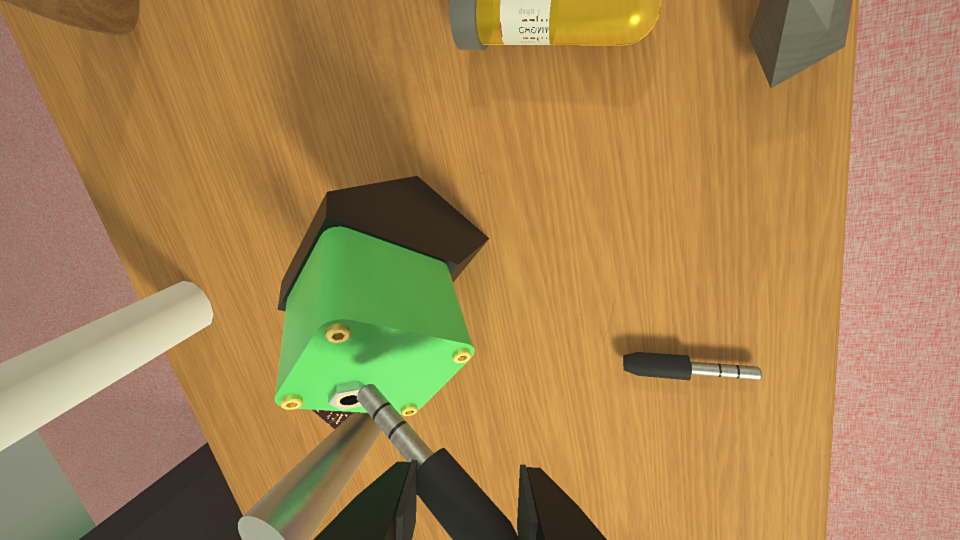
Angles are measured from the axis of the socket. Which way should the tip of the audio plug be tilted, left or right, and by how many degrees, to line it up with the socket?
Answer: Right, 30 degrees

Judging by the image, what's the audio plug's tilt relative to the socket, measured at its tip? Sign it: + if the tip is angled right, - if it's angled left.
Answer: -30°

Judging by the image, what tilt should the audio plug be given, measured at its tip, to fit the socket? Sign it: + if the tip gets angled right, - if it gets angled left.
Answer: 30°

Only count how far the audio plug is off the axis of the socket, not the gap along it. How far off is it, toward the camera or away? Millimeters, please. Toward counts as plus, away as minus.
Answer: +16.6 mm

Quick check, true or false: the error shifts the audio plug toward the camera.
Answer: True

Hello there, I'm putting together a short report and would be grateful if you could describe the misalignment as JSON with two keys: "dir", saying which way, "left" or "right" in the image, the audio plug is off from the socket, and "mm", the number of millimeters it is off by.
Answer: {"dir": "right", "mm": 4.5}

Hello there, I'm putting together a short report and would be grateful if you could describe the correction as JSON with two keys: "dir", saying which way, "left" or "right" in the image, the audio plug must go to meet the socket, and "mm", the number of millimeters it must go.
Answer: {"dir": "left", "mm": 4.5}

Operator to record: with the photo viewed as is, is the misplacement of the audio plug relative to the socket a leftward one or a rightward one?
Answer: Rightward
